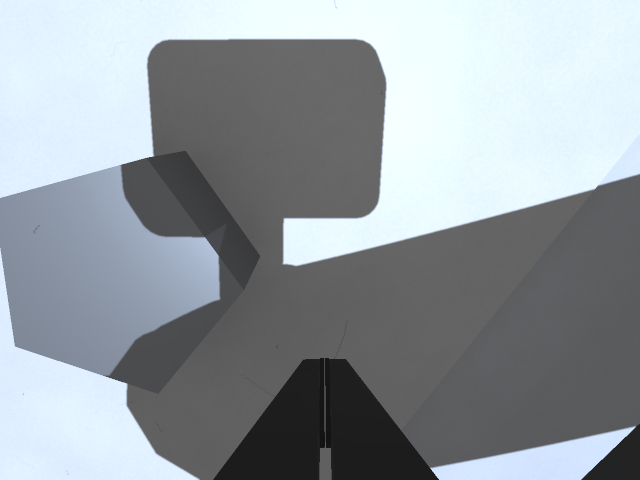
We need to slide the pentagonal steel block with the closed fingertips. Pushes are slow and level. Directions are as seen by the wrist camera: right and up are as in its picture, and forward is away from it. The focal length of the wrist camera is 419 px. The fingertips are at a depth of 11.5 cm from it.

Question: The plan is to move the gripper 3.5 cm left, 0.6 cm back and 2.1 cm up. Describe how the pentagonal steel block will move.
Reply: It slides along with almost no turn.
